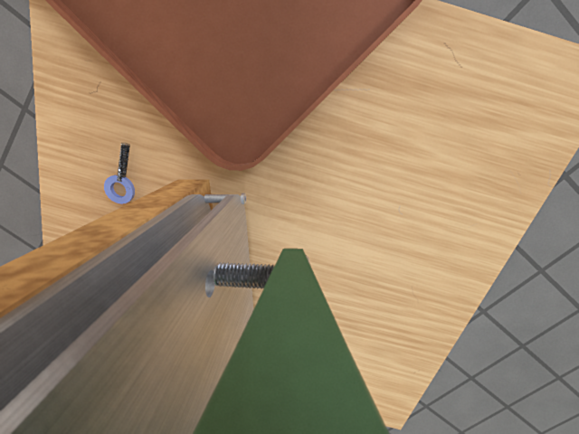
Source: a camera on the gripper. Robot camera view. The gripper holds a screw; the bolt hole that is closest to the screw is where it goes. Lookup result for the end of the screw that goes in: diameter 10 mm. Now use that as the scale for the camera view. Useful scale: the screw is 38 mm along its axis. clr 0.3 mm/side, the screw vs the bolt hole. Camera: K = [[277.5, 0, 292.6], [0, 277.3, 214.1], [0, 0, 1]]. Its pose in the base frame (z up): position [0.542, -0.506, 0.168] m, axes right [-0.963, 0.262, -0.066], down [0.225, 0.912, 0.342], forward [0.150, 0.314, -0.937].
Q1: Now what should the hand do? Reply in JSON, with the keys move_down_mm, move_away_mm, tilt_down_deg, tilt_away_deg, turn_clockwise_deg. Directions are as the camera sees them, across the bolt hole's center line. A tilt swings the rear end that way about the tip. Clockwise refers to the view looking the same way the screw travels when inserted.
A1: {"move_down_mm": 3.7, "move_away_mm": -6.2, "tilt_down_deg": -2, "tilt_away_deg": 8, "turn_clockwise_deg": 0}
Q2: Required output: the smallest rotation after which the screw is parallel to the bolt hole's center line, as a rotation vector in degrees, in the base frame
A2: [-2, -8, -3]
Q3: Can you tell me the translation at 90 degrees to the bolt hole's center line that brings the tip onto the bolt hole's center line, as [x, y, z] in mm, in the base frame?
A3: [-0.1, -0.2, 7.2]
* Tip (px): [218, 274]
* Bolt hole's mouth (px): [210, 283]
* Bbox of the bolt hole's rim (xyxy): [205, 270, 215, 297]
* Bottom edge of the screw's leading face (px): [217, 286]
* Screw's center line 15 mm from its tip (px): [252, 275]
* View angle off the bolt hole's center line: 70 degrees
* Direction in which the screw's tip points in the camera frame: [-0.98, 0.00, 0.21]
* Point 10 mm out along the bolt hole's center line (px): [235, 284]
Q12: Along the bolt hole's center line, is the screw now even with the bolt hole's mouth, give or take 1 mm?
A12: Yes
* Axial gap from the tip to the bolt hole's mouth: 0.08 cm
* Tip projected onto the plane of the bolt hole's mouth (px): [216, 274]
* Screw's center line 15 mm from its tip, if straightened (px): [254, 274]
